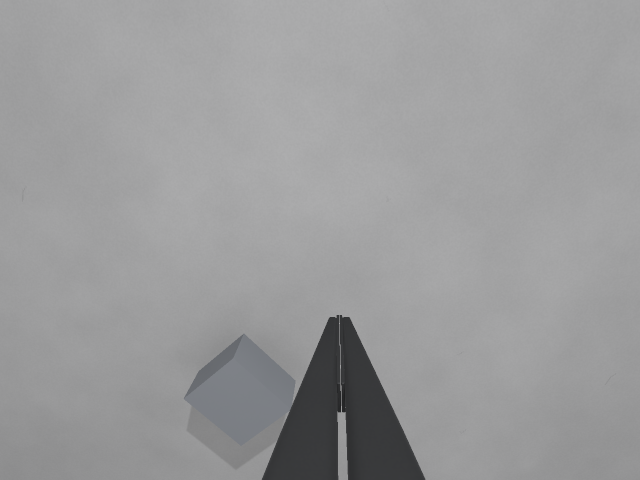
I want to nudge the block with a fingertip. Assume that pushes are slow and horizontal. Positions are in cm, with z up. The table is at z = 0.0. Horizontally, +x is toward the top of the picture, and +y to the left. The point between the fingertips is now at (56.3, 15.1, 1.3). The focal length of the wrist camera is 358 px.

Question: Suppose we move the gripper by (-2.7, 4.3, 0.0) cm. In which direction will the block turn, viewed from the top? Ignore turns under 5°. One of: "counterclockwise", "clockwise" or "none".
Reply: counterclockwise

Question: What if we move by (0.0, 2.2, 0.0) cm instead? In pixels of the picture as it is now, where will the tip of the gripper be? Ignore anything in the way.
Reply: (282, 325)

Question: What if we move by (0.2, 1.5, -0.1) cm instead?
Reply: (300, 320)
